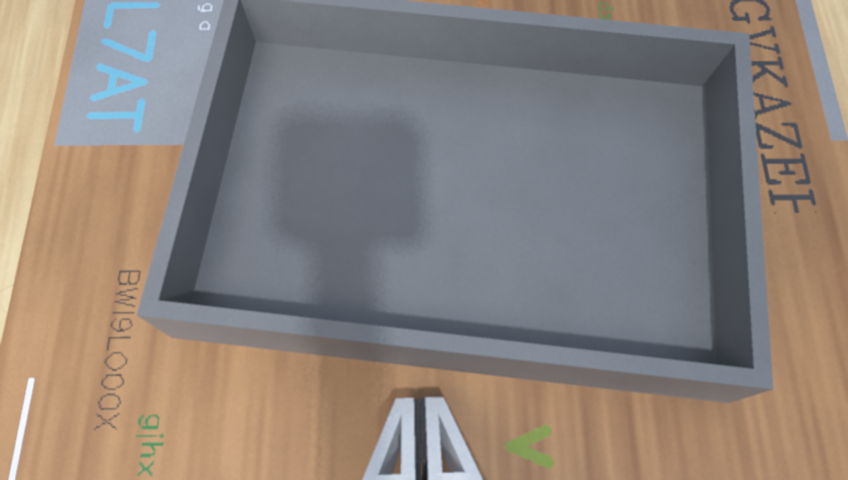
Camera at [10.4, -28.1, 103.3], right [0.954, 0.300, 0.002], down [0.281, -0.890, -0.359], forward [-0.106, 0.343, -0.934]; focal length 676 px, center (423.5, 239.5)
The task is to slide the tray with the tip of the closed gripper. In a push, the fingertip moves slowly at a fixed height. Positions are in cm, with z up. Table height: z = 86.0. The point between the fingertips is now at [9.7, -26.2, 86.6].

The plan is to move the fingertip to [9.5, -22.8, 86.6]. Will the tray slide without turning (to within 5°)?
Yes
